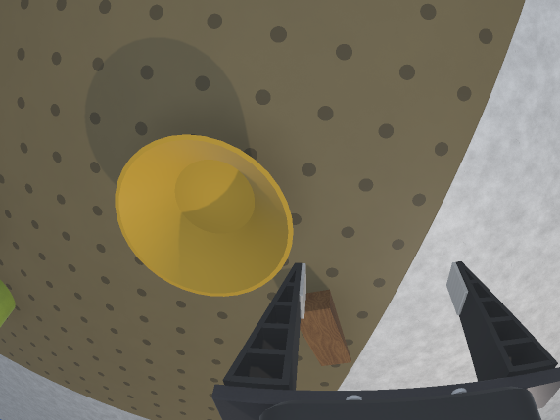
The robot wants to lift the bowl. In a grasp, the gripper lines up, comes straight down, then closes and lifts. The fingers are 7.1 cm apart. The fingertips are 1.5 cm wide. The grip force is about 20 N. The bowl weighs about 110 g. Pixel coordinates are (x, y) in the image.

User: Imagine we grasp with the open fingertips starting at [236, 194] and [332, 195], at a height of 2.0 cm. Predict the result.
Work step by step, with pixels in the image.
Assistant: Way in: clear.
The fingers overlap it by 2.5 cm from their tips.
Width at the pads: 2.4 cm
Once gripped, the pads press on it about 20° from head-on.
Weight: about 110 g
Center of mass: [208, 208], 5.8 cm horizontally from the middle of where it's gripped
That's more twist than the pads can resist.
Answer: It swings in the fingers, since they grip too far from its center of mass.
